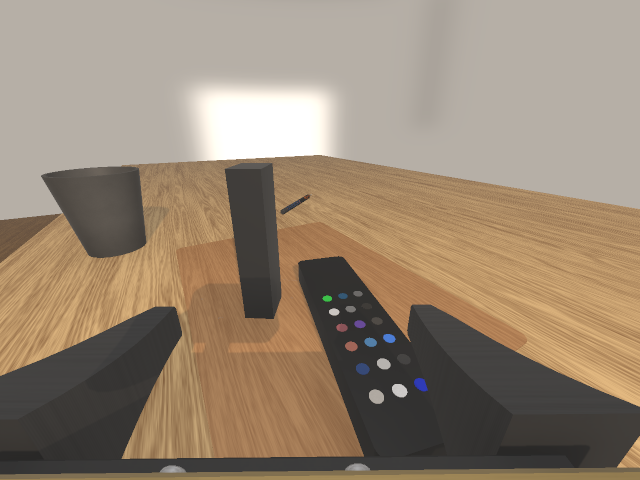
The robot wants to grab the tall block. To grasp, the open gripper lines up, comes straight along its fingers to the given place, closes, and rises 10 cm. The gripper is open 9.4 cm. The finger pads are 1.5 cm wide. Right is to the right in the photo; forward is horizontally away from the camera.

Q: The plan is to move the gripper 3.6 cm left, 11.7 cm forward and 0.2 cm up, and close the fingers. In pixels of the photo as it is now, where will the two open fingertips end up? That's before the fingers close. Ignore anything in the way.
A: (204, 222) and (320, 221)

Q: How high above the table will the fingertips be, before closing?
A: 6.3 cm

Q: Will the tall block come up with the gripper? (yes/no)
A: yes

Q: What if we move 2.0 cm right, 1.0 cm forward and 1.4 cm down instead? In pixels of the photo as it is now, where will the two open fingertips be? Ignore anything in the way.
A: (239, 330) and (442, 328)

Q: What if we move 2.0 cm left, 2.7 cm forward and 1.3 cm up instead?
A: (160, 261) and (354, 260)
